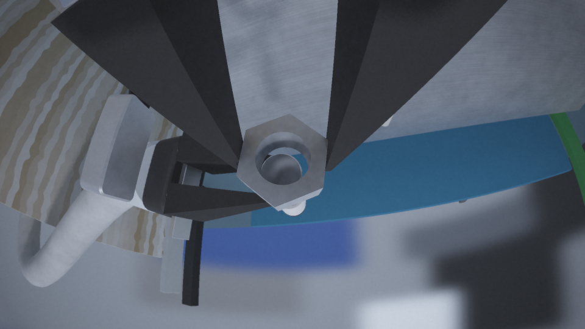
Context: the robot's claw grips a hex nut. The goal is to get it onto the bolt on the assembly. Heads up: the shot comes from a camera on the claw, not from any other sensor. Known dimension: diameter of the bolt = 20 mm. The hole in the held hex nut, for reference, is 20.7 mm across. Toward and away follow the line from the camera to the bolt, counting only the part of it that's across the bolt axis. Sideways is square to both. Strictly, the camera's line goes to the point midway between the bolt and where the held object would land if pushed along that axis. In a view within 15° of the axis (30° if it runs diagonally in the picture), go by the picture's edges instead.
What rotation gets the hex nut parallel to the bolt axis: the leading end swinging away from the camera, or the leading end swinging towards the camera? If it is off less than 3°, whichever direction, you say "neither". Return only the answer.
neither

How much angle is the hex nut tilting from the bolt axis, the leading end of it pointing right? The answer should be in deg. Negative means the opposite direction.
-2

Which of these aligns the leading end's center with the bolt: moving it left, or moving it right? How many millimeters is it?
Left, 2.2 mm

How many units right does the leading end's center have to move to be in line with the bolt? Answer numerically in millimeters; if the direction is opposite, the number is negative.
-2.2

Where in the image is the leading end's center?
x=284, y=169

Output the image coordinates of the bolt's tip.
x=280, y=172

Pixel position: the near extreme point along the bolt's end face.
x=287, y=191

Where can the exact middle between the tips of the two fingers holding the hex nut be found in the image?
x=285, y=167

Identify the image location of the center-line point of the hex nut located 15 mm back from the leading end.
x=282, y=159

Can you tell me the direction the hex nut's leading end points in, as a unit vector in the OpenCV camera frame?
[0.01, 0.28, 0.96]

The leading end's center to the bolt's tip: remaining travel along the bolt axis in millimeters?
3.9 mm

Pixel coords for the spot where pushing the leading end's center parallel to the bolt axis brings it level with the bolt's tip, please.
x=285, y=171

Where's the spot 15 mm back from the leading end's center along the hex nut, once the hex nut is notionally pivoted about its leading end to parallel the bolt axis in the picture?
x=281, y=158

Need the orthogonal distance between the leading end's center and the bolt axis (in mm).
2.2 mm
